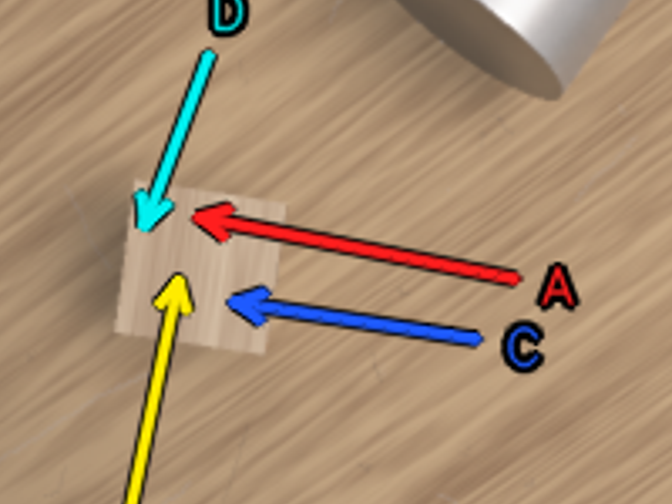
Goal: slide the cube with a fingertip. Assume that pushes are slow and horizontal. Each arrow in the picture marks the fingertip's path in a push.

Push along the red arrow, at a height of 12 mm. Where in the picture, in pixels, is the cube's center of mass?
[205, 269]

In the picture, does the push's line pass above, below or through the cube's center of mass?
Above it

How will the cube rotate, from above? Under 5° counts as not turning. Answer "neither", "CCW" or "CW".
CCW
